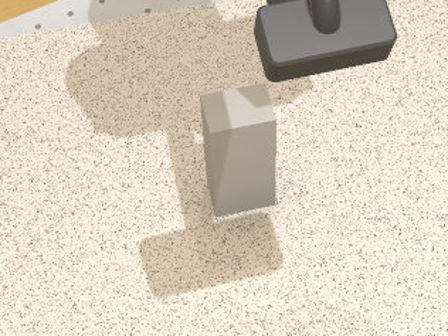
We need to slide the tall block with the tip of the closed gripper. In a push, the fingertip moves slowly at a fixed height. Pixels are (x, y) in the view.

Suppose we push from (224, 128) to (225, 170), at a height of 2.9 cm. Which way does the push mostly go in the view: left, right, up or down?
down

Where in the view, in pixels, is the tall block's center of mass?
(239, 152)

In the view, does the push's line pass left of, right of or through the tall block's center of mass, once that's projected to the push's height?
Left of it

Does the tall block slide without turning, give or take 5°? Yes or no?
No
